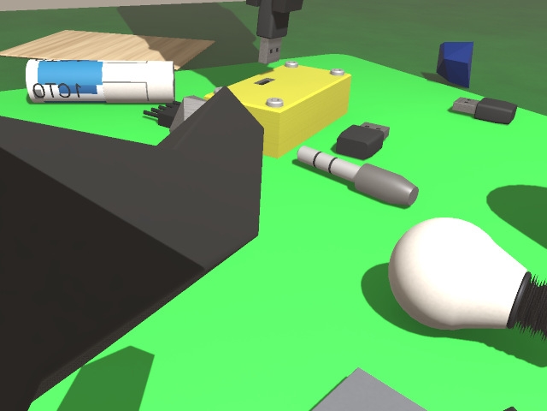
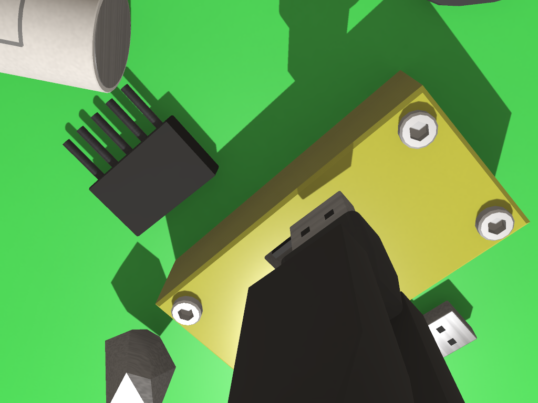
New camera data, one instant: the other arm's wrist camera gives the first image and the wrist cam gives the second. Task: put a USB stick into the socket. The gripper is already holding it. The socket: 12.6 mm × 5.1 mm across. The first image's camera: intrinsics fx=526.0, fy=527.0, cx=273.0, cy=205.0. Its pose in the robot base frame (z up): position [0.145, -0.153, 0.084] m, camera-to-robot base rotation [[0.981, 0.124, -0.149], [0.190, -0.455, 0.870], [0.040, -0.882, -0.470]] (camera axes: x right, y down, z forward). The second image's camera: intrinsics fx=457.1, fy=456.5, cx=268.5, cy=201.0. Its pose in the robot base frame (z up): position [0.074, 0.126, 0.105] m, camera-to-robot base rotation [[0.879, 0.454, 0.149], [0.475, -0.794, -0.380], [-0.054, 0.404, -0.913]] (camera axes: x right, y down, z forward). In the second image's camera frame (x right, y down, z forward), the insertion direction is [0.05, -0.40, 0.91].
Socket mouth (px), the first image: [264, 81]
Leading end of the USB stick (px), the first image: [268, 61]
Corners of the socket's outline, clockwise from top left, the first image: [252, 83], [266, 77], [276, 79], [262, 85]
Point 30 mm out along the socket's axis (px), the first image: [266, 13]
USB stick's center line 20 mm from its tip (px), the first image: [273, 18]
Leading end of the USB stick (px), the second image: [321, 216]
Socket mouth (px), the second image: [293, 248]
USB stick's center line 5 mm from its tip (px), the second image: [324, 229]
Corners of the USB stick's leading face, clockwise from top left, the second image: [288, 227], [339, 189], [353, 206], [303, 242]
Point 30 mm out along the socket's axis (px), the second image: [292, 347]
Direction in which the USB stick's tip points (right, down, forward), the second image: [-0.02, -0.43, 0.90]
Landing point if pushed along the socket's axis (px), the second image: [319, 202]
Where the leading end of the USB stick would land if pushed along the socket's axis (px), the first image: [268, 75]

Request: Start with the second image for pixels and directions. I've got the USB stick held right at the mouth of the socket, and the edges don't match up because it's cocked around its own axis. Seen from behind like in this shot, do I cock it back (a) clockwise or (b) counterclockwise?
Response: b

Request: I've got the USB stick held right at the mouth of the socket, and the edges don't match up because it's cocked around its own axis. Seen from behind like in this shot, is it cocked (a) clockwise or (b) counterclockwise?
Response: a

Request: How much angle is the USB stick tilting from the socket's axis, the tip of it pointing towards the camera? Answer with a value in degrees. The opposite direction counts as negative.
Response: +2

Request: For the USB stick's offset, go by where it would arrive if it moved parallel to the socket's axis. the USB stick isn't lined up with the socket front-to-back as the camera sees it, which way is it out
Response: forward, toward the camera

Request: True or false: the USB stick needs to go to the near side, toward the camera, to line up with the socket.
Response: False

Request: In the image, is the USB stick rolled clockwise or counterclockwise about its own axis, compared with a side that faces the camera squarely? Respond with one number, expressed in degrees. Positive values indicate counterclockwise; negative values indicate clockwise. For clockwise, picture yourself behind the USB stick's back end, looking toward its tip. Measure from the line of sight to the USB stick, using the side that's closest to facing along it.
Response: +25

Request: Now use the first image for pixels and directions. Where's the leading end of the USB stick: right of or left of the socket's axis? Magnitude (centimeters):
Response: Right, 0.17 cm

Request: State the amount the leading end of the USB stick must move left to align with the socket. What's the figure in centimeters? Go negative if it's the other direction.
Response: +0.17

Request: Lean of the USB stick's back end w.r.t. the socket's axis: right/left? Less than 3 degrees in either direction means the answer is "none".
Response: Right
